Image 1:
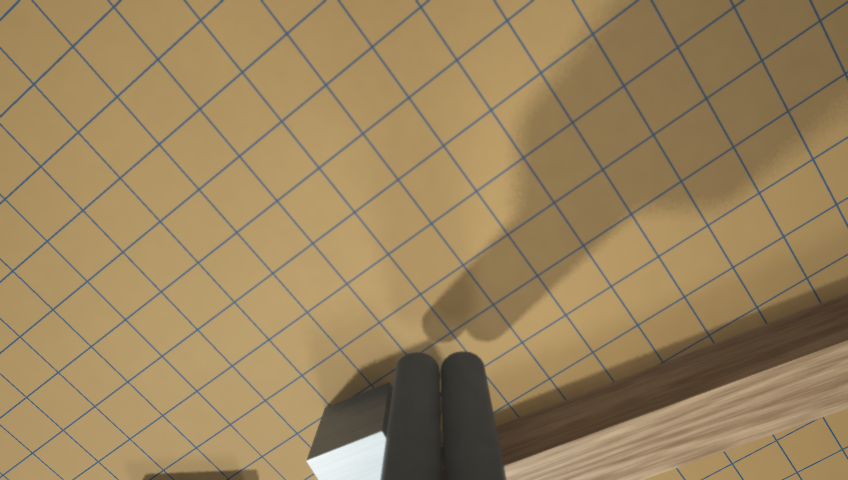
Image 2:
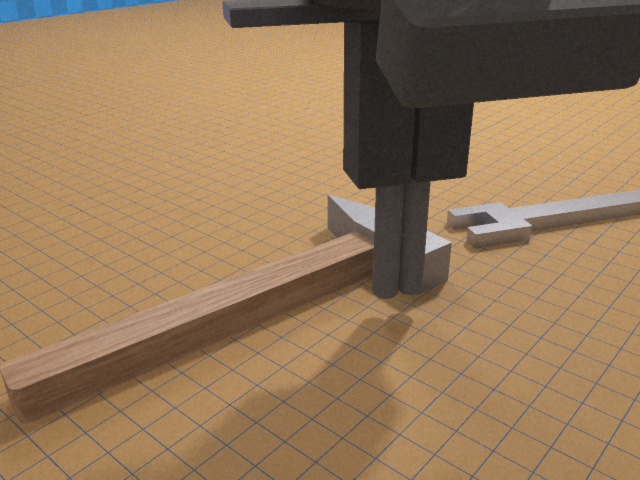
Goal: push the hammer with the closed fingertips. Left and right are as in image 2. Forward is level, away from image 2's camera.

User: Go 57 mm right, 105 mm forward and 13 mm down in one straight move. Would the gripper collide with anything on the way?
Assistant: Yes
